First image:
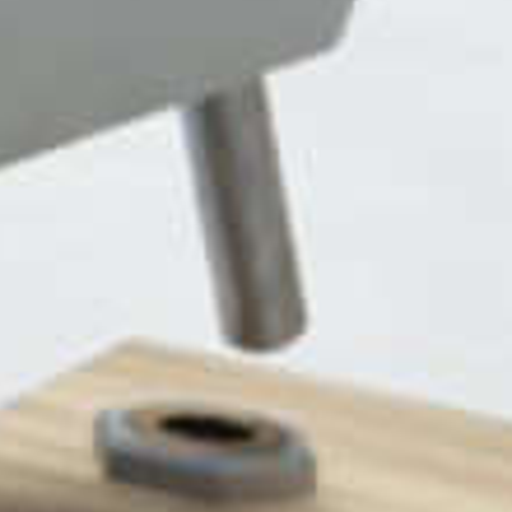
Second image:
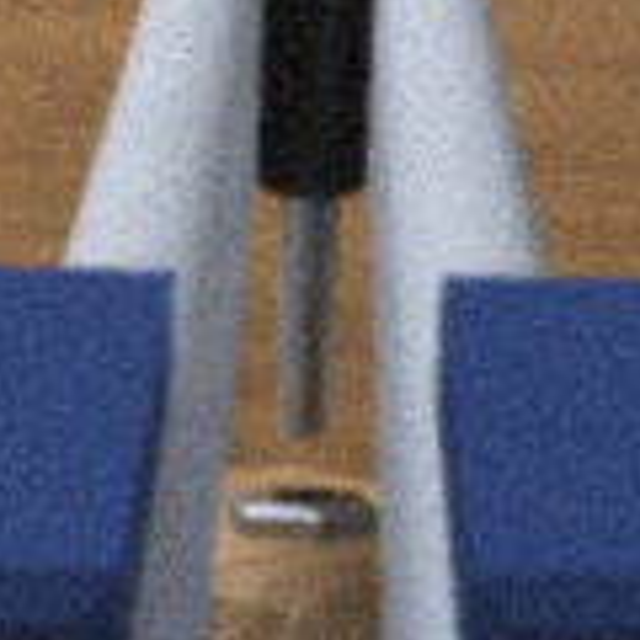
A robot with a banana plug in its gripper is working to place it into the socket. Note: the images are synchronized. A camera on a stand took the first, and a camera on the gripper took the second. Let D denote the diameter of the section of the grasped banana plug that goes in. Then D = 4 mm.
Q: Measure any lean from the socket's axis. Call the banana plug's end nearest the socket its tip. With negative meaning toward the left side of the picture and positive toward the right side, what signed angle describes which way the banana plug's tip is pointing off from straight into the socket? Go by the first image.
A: +16°
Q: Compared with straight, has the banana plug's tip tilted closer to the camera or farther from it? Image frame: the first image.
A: Farther from the camera.
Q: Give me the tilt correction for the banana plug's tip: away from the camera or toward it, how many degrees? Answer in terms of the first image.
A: Toward the camera, 9°
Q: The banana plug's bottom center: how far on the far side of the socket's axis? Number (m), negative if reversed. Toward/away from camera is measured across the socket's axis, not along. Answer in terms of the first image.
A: 0.0016
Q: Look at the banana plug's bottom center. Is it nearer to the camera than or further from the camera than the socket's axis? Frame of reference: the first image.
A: Further
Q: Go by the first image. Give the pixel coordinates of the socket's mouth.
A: (207, 429)
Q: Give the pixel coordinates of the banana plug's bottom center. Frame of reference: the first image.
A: (267, 342)
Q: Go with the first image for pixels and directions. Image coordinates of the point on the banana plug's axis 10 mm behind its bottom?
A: (228, 132)
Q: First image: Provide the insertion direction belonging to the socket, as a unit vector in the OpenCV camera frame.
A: [-0.10, 0.93, 0.36]
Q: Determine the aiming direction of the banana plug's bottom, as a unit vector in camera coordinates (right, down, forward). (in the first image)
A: [0.20, 0.86, 0.46]
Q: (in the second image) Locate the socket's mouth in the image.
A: (304, 497)
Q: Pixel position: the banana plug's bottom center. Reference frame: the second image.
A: (301, 430)
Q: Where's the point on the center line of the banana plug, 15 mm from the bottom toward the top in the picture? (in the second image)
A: (310, 221)
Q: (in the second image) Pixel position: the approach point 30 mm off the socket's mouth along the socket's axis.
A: (323, 41)
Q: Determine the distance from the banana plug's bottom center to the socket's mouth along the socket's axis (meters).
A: 0.0038
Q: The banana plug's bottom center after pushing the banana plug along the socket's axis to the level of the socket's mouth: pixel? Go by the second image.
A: (299, 489)
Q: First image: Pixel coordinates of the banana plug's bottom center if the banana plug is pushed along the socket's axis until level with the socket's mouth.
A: (257, 425)
